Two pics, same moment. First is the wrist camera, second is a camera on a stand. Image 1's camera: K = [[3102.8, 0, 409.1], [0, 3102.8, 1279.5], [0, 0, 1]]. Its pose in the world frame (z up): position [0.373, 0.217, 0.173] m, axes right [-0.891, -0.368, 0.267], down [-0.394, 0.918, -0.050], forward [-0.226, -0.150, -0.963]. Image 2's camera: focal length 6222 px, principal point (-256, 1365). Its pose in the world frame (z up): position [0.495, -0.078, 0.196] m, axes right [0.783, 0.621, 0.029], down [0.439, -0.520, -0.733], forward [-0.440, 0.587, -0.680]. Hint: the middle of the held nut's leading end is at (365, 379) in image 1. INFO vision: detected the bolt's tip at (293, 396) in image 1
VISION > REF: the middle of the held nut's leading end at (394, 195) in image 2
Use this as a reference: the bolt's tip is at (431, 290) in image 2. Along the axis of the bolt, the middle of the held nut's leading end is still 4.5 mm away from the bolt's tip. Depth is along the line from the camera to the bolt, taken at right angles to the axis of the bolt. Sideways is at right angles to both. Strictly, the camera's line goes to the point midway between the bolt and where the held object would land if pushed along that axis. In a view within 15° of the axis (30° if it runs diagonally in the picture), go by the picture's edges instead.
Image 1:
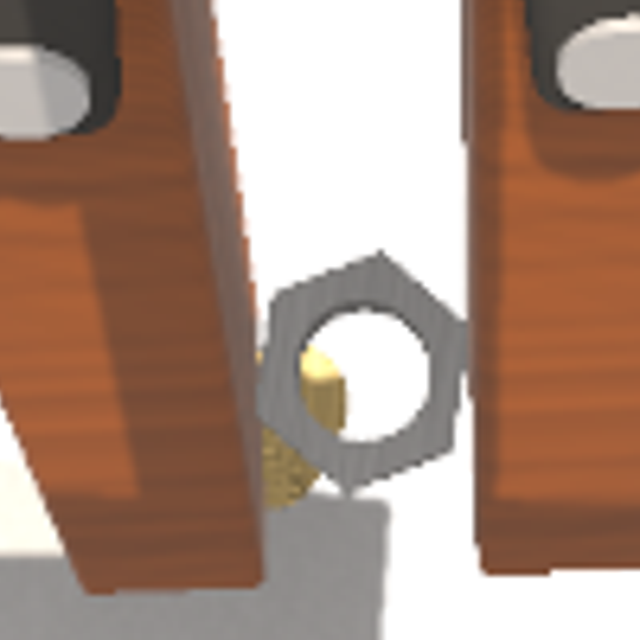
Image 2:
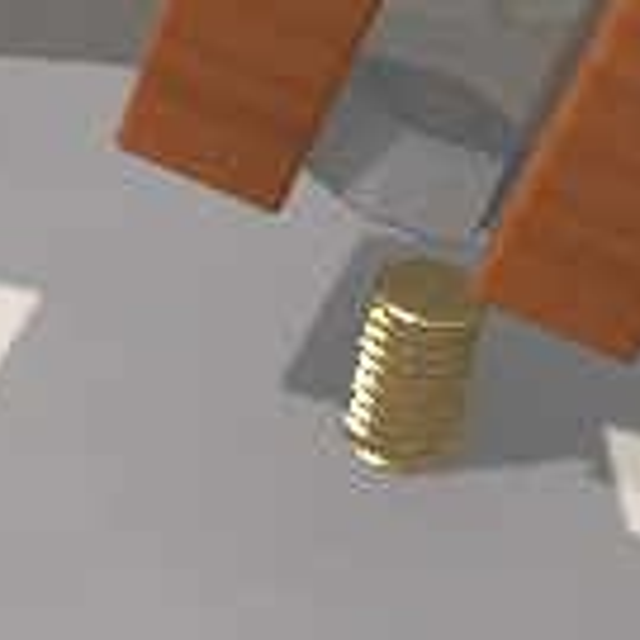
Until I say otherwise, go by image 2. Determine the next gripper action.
Swing the held nut's rear end 12° left and 14° toward the camera, pivoting on its leading end. Shift the held nut 2.8 mm right and 0.8 mm toward the camera. Then push it straight on.
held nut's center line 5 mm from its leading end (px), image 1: (362, 370)
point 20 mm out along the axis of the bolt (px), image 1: (361, 240)
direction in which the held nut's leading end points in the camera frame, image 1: [0.01, -0.20, 0.98]
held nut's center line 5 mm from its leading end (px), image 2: (434, 106)
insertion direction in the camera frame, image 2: [-0.10, 0.71, 0.70]
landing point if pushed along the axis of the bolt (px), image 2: (378, 270)
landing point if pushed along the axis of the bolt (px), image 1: (349, 410)
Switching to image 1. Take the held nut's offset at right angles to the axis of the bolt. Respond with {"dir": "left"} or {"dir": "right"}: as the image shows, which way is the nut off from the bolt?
{"dir": "right"}
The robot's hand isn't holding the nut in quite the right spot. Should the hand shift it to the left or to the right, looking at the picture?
It should shift it to the left.
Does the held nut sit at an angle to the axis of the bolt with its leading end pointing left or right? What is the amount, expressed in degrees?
4° right
